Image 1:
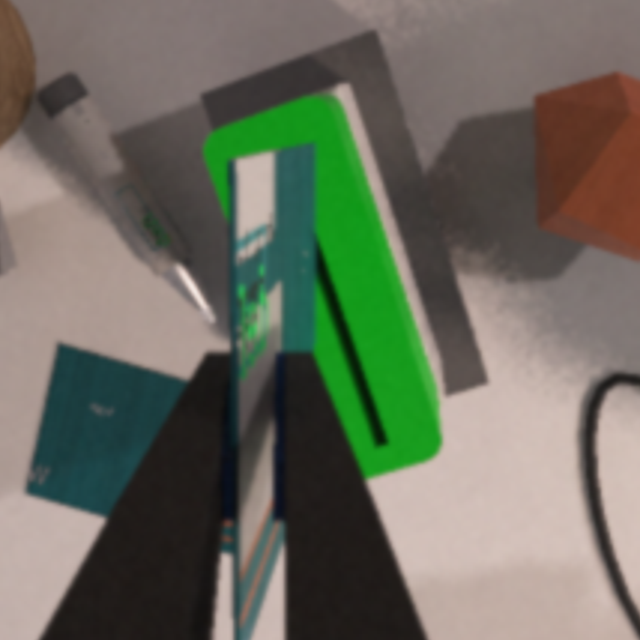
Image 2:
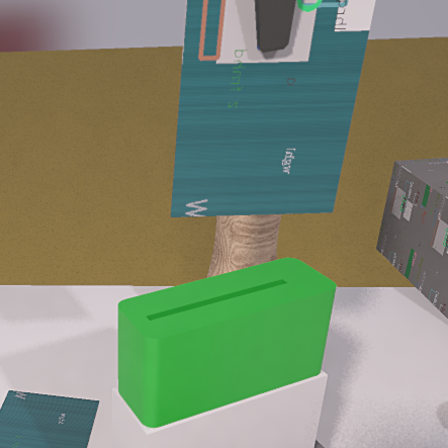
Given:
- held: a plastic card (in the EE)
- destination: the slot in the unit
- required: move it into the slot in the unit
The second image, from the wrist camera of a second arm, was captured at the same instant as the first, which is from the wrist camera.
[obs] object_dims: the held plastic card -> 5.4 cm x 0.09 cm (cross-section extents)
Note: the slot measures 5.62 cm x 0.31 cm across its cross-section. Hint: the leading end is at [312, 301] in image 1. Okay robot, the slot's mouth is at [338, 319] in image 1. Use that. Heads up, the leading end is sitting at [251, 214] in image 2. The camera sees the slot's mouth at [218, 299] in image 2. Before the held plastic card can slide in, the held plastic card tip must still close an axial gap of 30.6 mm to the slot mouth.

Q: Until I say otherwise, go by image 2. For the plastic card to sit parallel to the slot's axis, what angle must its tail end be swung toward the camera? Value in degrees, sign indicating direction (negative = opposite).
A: 1
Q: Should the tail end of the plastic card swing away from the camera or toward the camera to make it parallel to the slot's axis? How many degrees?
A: Toward, 1 degree
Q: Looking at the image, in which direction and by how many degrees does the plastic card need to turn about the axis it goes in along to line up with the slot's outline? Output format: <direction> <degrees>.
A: counterclockwise 19
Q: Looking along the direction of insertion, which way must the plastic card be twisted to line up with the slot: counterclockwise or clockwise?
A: counterclockwise
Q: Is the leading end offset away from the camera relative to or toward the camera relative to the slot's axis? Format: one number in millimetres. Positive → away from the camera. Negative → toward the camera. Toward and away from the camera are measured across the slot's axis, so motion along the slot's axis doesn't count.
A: 5.5
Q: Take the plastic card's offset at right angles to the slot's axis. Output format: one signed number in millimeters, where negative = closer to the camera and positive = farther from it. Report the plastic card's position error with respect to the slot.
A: 5.5
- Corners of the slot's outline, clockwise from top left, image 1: [284, 188], [298, 183], [389, 444], [375, 448]
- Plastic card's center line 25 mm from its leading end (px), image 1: [297, 326]
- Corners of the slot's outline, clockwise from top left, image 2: [145, 316], [282, 279], [287, 282], [150, 320]
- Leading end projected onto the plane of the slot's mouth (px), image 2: [243, 293]
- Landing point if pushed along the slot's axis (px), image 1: [324, 272]
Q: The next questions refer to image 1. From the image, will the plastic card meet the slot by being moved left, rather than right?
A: No
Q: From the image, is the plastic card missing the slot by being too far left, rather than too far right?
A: Yes
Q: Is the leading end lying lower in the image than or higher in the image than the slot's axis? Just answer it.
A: Higher
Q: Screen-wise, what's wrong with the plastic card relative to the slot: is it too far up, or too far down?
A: It's too far up on the screen.
